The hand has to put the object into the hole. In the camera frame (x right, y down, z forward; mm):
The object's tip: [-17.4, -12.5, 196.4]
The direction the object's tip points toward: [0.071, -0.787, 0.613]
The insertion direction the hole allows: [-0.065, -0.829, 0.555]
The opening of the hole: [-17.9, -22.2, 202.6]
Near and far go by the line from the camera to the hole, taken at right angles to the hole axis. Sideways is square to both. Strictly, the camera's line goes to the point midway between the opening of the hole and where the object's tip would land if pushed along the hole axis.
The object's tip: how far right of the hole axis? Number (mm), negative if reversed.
0

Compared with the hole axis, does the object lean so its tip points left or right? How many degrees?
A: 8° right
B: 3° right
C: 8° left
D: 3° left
A

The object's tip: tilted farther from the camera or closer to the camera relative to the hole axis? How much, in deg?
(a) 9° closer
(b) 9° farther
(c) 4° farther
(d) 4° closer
c

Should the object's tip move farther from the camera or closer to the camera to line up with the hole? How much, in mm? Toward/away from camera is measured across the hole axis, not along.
0 mm
